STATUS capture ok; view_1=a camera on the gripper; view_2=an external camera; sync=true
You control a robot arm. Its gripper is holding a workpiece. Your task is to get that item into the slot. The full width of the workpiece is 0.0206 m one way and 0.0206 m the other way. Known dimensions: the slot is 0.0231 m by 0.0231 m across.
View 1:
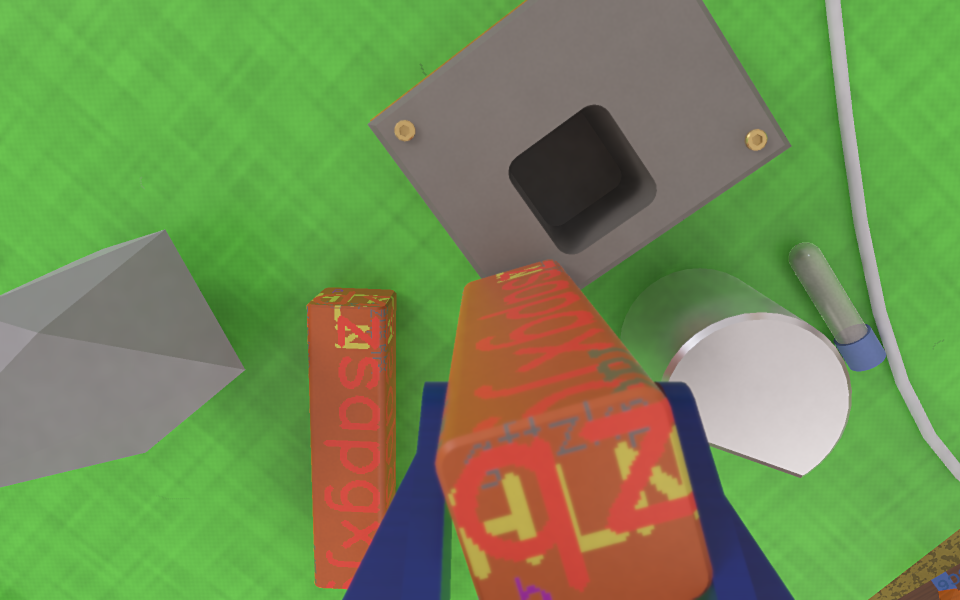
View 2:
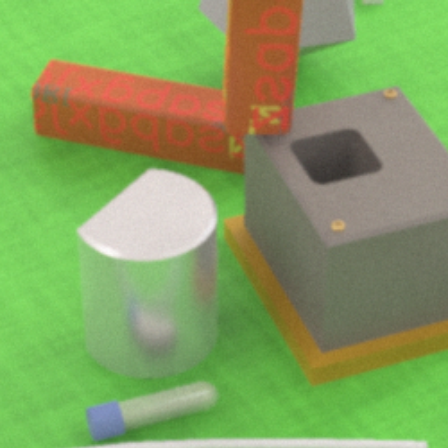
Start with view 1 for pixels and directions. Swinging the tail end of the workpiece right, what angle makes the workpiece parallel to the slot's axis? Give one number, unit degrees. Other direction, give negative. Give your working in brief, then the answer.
Tip at [522, 318]
50 mm back along its center line: [544, 399]
If it were straight, that would be at [533, 419]
The difference has a component of 10.4 px right
At about 7.54 px/mm, that's 10.4 / 7.54 = 1.4 mm
Its tail end leans asin(1.4 / 50) = 2° that way, so its tip points left
Answer: -2
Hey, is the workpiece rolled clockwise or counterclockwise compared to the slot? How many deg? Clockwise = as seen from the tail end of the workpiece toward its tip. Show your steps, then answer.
Across its tip, its midline runs from [476, 331] to [568, 305]
Matched to the slot, that would run from [484, 345] to [561, 290]
So it's rolled about 19° clockwise
Answer: Clockwise, 19°
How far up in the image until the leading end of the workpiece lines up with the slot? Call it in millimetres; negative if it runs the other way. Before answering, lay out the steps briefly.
Tip at [522, 318], slot at [582, 181]
Gap along the axis ≈ 2.0 mm
Pushed straight in, it lands at [522, 315]
Its miss has a component of 134.3 px down in the image
Scale that way ≈ 4.89 px/mm
Offset = 134.3 / 4.89 = 27.5 mm
Answer: 27.5
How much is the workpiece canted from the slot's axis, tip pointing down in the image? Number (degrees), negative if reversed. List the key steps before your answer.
Tip at [522, 318]
50 mm back along its center line: [544, 399]
If it were straight, that would be at [533, 419]
The difference has a component of 19.3 px up in the image
At about 7.02 px/mm, that's 19.3 / 7.02 = 2.7 mm
Its tail end leans asin(2.7 / 50) = 3° that way, so its tip points down in the image
Answer: 3
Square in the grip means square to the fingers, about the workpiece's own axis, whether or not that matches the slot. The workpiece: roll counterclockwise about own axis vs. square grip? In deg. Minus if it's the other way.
16
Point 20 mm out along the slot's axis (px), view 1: [595, 190]
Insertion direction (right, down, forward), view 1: [0.03, -0.24, 0.97]
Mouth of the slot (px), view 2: [335, 155]
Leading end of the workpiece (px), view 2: [256, 114]
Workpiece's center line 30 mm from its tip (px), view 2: [262, 32]
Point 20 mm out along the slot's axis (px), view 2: [338, 100]
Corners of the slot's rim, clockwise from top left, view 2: [285, 142], [355, 126], [386, 169], [315, 186]
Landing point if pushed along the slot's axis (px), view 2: [256, 119]
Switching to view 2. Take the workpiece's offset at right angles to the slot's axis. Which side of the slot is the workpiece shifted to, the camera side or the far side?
The far side, 17.0 mm.
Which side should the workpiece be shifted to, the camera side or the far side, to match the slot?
The camera side, 17.0 mm.
